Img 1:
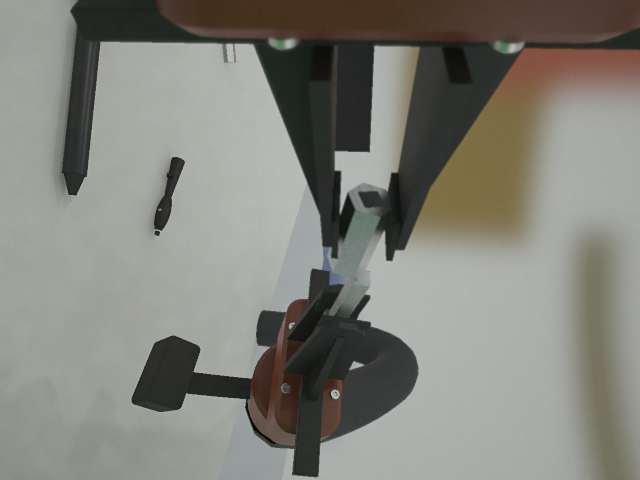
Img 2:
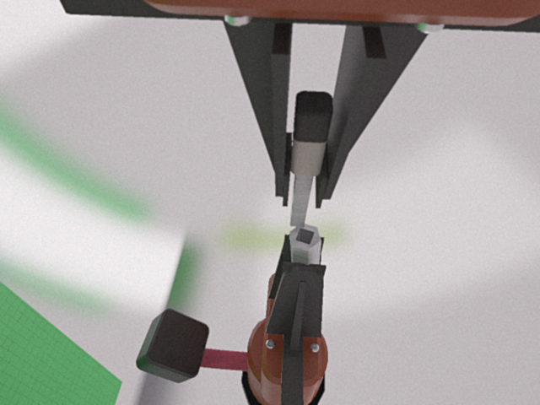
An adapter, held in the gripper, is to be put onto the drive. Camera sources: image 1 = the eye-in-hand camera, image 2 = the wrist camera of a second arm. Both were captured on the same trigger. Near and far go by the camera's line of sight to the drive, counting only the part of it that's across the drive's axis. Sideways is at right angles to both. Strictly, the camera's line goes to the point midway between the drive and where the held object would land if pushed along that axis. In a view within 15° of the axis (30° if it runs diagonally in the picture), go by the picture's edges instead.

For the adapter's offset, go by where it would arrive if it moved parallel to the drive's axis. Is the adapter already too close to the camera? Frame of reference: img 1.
No
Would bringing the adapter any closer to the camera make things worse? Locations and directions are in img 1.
No
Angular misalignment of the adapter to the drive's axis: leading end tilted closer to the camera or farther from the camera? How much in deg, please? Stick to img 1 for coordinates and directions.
4° closer
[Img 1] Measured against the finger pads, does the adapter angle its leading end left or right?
left
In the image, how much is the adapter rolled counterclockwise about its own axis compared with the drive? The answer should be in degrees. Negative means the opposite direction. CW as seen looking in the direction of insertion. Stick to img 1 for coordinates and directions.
18
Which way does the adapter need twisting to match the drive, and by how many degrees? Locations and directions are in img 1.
Clockwise, 18°
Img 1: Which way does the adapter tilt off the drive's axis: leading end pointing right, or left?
right
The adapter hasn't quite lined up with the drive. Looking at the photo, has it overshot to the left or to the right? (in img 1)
It has overshot to the left.
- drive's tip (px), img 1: [363, 275]
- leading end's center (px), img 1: [346, 262]
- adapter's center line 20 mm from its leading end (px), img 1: [361, 224]
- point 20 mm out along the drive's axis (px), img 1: [382, 244]
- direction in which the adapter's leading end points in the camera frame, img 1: [-0.18, 0.64, 0.75]
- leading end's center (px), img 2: [305, 236]
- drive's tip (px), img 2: [297, 221]
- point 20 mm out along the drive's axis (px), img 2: [294, 241]
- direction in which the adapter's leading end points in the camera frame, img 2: [-0.09, -0.58, -0.81]
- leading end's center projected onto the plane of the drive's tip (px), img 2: [305, 235]
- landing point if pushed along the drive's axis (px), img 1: [345, 263]
